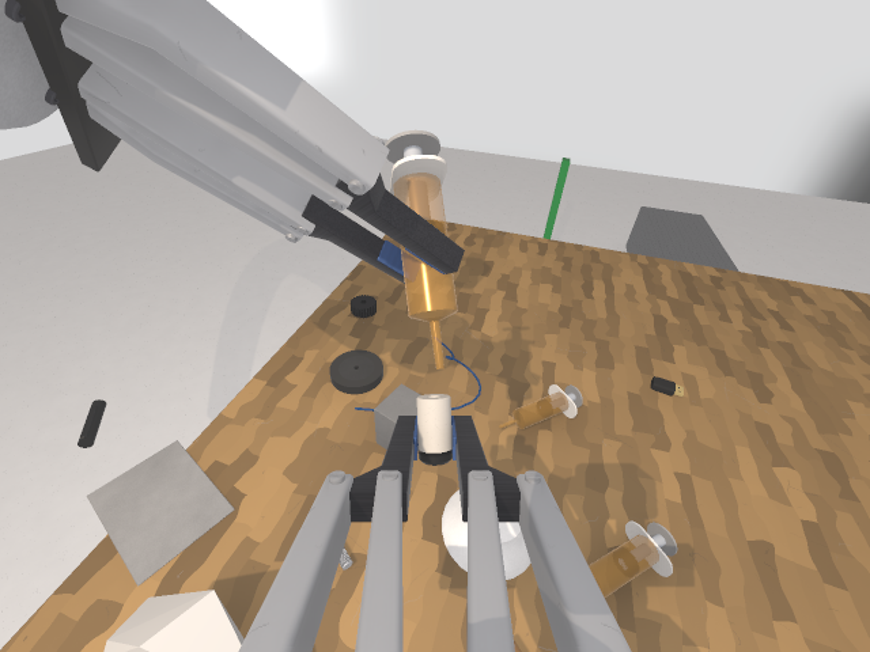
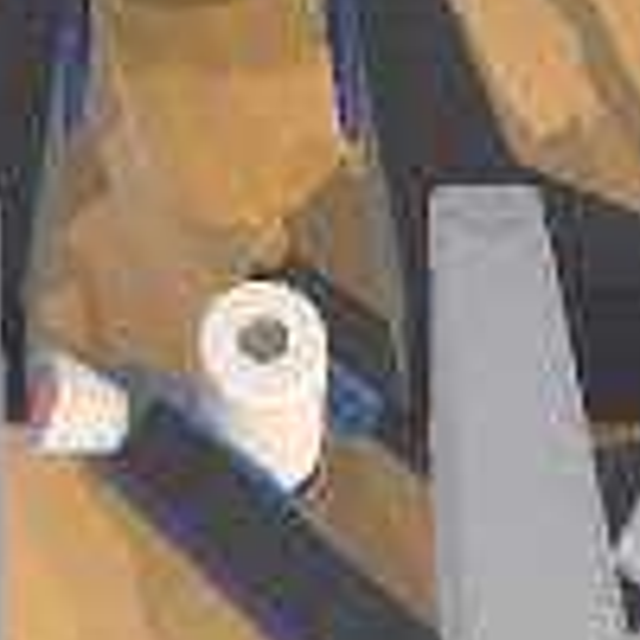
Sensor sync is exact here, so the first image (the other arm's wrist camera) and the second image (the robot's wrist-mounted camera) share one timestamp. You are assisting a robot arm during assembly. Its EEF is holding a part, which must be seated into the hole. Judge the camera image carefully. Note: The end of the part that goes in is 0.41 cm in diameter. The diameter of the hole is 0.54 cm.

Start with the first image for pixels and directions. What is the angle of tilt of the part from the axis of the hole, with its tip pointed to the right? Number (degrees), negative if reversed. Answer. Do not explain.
5
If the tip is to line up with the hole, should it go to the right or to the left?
left
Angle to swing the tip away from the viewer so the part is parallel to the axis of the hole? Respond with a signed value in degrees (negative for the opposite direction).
6
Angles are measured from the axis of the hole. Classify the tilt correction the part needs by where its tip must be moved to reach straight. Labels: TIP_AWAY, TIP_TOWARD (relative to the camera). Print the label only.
TIP_AWAY
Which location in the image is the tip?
[440, 368]
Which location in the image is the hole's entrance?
[433, 396]
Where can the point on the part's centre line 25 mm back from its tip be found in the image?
[432, 306]
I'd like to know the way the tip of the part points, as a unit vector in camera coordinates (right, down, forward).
[0.13, 0.99, -0.12]
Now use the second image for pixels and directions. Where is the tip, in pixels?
[269, 252]
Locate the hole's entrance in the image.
[262, 338]
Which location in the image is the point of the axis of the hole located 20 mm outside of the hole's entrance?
[264, 228]
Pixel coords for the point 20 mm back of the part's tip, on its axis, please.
[242, 137]
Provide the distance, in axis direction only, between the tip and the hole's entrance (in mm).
10
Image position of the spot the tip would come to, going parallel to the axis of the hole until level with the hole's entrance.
[268, 307]
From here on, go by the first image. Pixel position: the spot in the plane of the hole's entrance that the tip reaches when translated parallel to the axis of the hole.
[441, 395]
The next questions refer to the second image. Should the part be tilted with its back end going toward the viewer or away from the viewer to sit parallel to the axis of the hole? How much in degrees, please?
1° away
